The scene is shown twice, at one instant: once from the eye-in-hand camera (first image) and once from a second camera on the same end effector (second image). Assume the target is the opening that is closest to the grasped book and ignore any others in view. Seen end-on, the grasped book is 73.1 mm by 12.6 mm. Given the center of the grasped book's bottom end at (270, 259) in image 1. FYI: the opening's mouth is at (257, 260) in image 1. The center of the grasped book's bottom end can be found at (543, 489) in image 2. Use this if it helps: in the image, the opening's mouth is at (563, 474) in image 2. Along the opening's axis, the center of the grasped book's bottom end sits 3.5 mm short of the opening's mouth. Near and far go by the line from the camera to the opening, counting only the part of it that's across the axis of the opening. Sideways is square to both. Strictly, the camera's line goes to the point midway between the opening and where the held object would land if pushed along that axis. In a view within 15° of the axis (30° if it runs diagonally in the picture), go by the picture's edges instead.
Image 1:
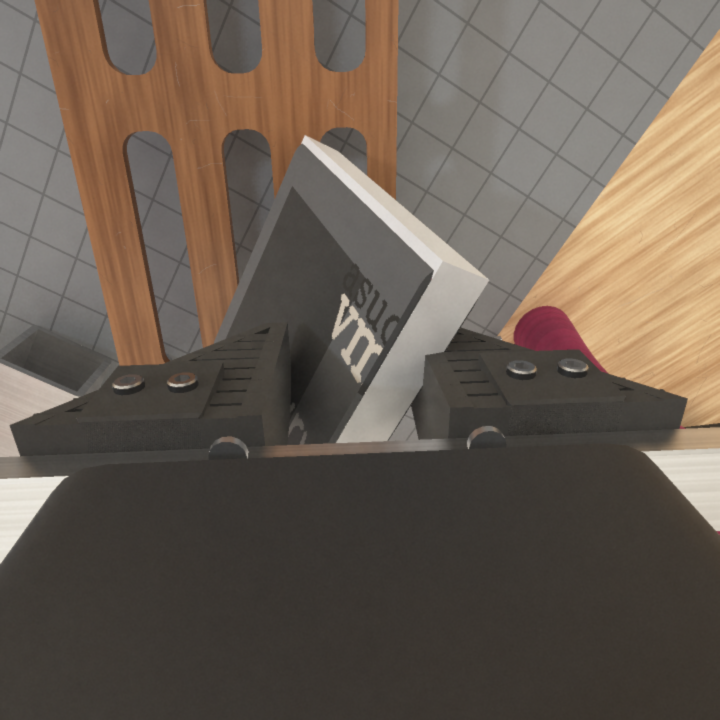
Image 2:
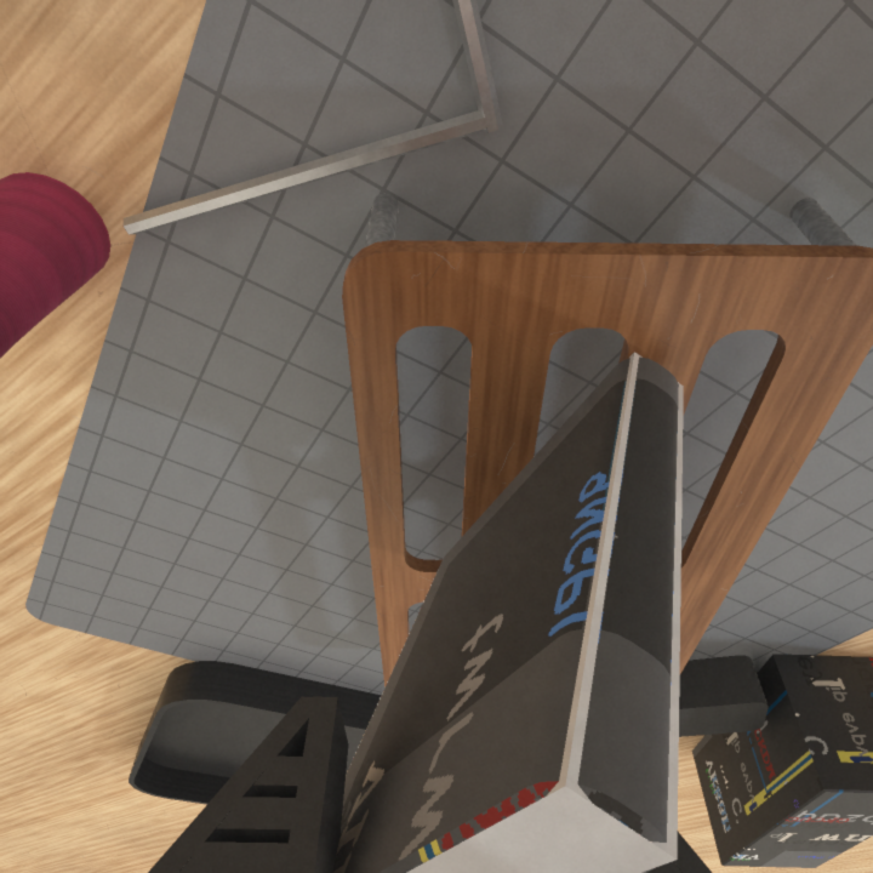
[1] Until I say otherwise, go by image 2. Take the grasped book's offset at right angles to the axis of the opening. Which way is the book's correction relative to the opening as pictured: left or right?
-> Right
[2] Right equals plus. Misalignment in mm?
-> -4.6 mm
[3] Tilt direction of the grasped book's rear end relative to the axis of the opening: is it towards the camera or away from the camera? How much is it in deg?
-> Towards, 15.0°
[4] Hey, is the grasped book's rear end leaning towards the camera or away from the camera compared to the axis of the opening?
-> Towards
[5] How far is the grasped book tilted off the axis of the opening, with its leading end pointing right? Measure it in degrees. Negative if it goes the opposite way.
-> 14.4
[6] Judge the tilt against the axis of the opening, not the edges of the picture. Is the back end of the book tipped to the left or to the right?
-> left
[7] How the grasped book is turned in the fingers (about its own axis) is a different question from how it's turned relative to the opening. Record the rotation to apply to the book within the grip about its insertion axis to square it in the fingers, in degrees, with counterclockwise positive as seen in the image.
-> +29.3°
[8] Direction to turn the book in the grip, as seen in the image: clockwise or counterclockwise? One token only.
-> counterclockwise
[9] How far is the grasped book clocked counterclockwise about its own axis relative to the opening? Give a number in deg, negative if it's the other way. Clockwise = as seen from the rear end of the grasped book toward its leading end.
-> -27.5
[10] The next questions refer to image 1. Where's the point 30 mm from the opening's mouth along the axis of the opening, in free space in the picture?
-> (242, 290)
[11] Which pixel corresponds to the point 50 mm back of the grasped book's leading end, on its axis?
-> (318, 350)
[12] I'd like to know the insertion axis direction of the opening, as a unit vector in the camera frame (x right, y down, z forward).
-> [-0.05, -0.43, 0.90]
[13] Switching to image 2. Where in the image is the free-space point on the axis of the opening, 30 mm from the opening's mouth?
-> (585, 599)
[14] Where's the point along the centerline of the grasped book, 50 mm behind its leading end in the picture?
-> (483, 687)
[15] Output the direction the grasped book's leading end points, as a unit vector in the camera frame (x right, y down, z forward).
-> [0.31, -0.52, 0.80]
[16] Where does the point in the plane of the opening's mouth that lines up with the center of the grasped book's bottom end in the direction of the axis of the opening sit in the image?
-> (541, 477)
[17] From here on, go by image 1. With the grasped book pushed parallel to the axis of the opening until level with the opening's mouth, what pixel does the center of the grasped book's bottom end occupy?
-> (271, 256)
